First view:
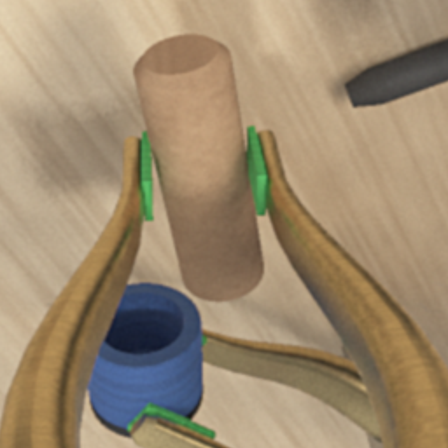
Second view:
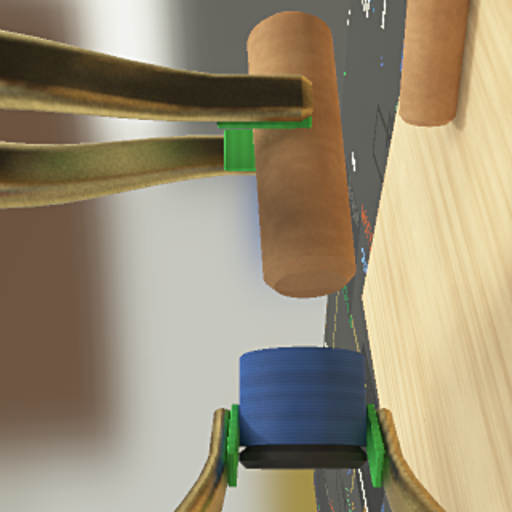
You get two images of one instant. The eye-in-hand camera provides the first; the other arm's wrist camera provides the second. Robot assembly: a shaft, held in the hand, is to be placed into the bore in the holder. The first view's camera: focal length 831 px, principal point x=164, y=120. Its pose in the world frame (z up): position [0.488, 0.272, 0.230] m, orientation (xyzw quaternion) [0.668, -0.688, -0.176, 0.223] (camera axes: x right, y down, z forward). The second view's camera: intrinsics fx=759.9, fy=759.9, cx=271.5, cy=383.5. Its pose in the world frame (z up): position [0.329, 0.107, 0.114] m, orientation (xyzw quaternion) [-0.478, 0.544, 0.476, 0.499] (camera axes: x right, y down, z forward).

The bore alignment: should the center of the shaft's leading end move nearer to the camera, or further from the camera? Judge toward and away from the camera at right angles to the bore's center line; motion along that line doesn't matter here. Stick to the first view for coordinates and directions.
nearer

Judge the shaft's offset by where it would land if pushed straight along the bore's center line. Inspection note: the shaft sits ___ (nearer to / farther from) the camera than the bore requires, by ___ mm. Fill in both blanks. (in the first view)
Farther from, 1.2 mm

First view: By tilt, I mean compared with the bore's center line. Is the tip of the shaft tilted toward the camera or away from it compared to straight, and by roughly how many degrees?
Away from the camera, 4°

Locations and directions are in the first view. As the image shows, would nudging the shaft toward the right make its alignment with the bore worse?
Yes
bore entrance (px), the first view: x=140, y=322
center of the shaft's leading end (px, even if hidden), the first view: x=224, y=277
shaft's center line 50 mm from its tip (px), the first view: x=186, y=86
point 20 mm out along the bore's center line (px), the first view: x=135, y=252
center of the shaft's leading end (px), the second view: x=310, y=284
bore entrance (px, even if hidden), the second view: x=302, y=356
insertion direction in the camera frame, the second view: [0.00, 0.99, -0.12]
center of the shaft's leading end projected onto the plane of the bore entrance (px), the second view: x=310, y=341
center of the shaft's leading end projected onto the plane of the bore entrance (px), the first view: x=224, y=315

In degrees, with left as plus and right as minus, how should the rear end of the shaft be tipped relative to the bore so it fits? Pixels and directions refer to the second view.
-4°

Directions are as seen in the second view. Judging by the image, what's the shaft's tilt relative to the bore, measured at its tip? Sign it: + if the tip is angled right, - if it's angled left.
4°
